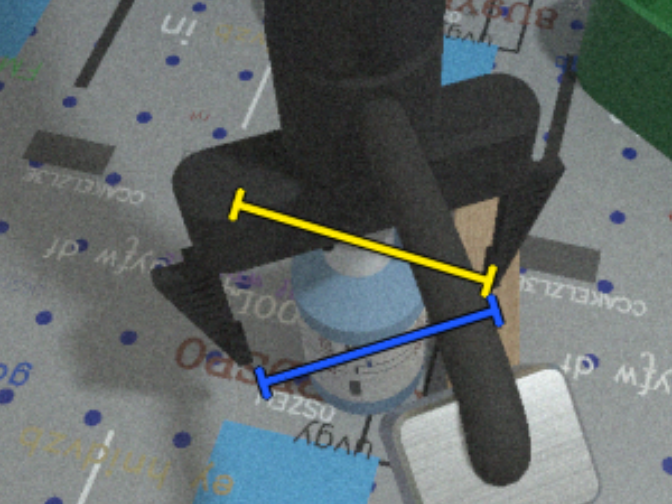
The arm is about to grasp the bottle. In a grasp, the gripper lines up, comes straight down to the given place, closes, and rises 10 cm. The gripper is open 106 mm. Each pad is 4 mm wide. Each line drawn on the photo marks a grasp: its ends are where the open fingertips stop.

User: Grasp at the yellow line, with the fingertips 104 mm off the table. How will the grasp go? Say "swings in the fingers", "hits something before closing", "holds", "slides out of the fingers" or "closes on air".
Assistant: holds
